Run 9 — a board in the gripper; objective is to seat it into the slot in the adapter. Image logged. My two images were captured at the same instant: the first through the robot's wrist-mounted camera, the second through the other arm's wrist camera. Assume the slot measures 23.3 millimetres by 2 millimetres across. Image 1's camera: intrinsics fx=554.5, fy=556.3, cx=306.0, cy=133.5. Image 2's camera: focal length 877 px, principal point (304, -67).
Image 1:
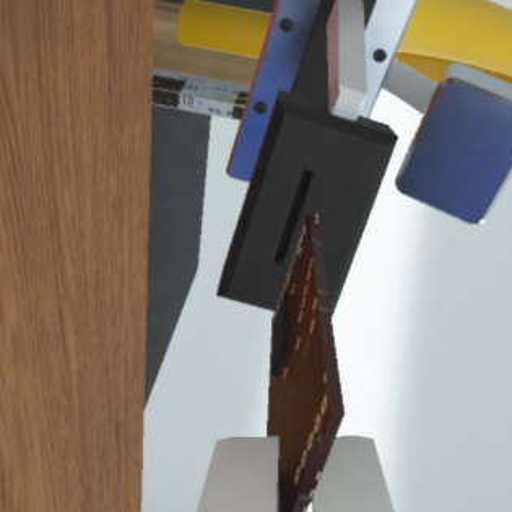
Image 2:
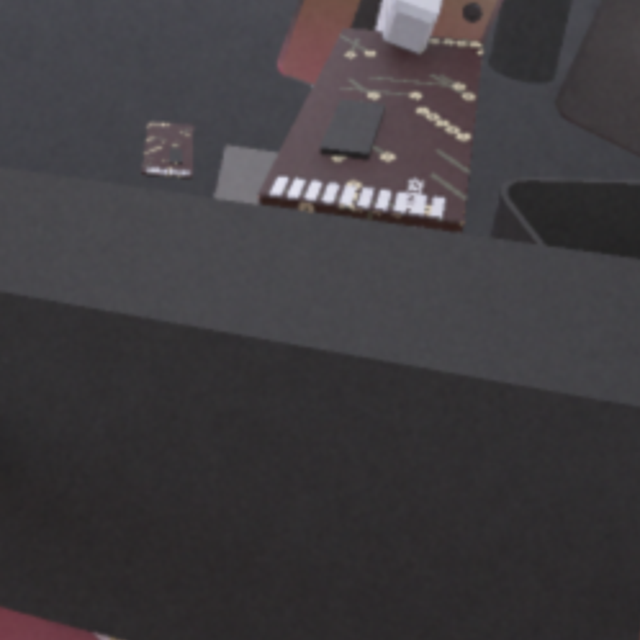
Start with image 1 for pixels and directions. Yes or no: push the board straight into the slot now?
Yes. It's lined up and straight, so push it straight in.
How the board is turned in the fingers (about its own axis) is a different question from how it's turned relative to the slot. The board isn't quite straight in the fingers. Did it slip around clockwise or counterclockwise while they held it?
It slipped around clockwise, 18 degrees.
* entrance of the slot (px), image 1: (292, 218)
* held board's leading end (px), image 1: (294, 266)
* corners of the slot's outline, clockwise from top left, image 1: (303, 170), (312, 172), (281, 264), (272, 261)
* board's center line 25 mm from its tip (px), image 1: (296, 348)
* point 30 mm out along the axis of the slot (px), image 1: (294, 281)
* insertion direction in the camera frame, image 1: [-0.04, -0.23, 0.97]
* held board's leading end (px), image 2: (357, 214)
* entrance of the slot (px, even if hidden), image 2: (303, 377)
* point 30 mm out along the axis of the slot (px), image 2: (365, 186)
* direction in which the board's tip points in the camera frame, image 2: [-0.23, 0.27, -0.93]
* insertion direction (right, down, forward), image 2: [-0.24, 0.27, -0.93]
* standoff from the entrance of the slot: 24.3 mm
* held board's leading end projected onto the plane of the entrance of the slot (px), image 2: (304, 377)
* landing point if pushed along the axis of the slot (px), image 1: (292, 217)
